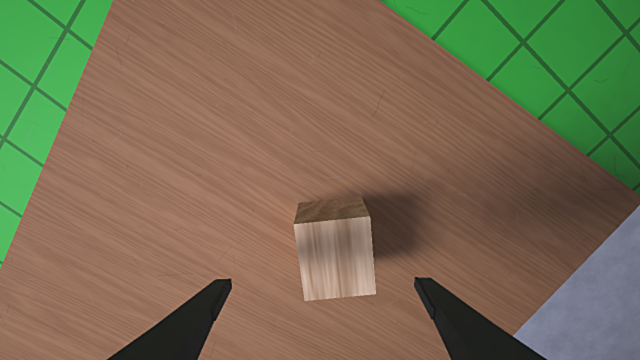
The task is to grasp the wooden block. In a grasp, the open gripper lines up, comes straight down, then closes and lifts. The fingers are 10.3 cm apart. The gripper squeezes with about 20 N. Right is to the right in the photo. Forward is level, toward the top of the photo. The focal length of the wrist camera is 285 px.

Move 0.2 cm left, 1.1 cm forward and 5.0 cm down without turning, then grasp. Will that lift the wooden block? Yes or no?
Yes

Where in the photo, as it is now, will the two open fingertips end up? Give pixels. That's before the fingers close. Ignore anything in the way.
(249, 228) and (390, 227)

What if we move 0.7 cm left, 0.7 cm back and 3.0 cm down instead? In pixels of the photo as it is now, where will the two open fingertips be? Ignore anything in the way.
(236, 266) and (389, 265)

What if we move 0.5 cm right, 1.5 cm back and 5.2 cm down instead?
(261, 259) and (397, 258)

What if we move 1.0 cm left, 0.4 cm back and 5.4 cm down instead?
(240, 245) and (377, 244)

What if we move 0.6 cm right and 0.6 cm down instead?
(244, 277) and (420, 275)
